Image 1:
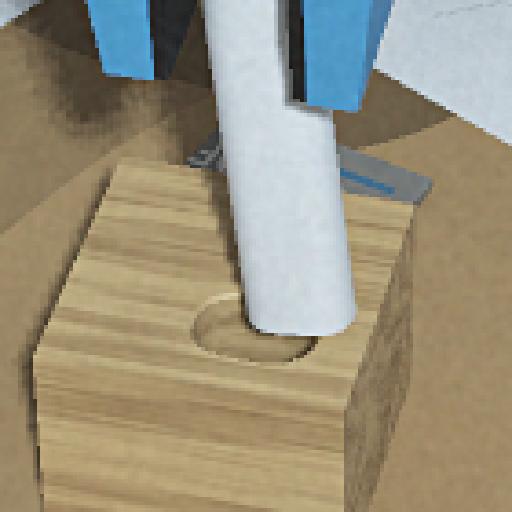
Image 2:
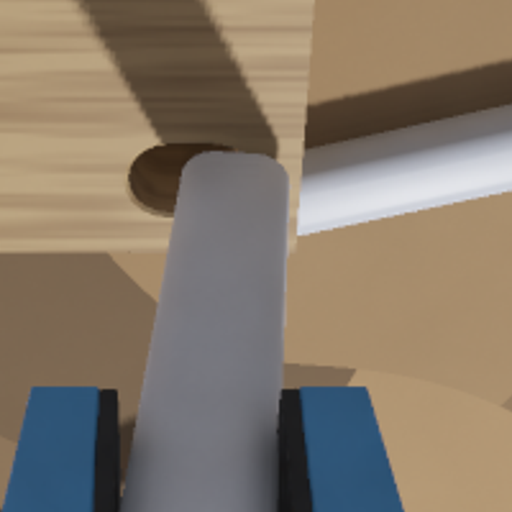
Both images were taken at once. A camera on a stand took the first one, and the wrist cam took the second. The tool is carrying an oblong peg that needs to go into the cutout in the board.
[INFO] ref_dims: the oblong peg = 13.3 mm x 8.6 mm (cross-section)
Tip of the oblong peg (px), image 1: x=301, y=312
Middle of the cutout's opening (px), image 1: x=254, y=328
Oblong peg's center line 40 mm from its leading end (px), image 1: x=265, y=40
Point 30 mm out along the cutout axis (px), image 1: x=250, y=139
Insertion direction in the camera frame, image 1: [0.02, 0.75, 0.66]
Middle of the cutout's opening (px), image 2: x=189, y=180
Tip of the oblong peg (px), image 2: x=235, y=182
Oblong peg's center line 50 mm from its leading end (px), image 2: x=199, y=502
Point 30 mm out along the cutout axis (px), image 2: x=194, y=351
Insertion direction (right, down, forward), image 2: [0.00, -0.51, 0.86]
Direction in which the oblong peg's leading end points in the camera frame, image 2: [0.11, -0.46, 0.88]
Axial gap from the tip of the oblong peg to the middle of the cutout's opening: 2.5 mm
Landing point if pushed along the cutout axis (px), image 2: x=234, y=170
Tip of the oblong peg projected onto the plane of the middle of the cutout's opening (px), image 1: x=301, y=327
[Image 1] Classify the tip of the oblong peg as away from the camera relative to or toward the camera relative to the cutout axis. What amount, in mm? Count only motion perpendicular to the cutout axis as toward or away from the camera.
0.0 mm
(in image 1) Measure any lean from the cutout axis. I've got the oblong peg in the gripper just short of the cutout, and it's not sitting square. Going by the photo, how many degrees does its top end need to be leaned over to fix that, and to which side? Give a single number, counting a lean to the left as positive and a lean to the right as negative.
-6°
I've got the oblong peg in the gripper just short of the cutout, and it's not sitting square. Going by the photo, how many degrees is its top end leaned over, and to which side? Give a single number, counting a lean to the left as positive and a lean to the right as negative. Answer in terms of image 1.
6°
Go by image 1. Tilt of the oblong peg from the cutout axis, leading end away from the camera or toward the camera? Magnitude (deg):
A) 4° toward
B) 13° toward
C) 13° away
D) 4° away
A
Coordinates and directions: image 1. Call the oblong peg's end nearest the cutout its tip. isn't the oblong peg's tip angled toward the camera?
yes
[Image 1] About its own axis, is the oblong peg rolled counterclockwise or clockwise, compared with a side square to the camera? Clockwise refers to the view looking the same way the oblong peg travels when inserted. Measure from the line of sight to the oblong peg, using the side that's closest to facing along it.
Clockwise
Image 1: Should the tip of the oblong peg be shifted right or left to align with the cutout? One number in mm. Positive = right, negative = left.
-5.7
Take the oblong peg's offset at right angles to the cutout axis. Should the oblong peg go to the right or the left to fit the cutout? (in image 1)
It should go to the left.
